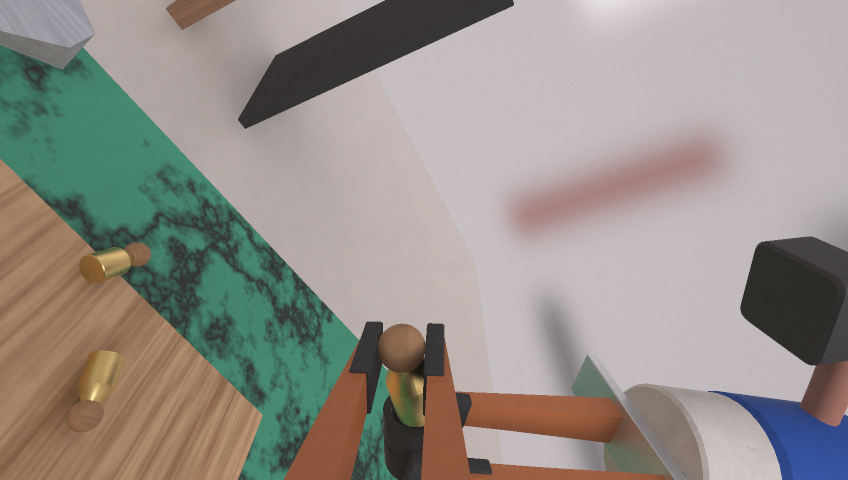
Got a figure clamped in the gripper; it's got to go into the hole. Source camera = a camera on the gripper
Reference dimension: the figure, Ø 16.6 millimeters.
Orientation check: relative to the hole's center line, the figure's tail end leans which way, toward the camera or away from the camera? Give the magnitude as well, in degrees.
Toward, 15°
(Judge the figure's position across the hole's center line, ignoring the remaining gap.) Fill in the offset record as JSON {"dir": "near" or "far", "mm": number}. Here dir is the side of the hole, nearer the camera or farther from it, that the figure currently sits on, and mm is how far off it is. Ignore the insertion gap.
{"dir": "near", "mm": 5.8}
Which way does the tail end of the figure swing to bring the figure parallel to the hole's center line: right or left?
Right
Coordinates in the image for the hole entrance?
(420, 407)
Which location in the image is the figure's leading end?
(419, 405)
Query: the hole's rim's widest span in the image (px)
57 px
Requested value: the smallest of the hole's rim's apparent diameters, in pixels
41 px
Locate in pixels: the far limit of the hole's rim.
(420, 388)
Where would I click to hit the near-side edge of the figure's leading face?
(420, 426)
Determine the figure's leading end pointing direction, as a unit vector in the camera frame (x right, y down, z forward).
[0.17, 0.79, 0.58]
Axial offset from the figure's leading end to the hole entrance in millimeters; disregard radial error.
6.0 mm
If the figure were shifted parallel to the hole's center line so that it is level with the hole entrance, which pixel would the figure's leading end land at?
(419, 419)
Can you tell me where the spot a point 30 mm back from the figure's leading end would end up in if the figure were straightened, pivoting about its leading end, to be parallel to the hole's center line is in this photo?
(419, 332)
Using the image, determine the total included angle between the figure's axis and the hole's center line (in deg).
18°
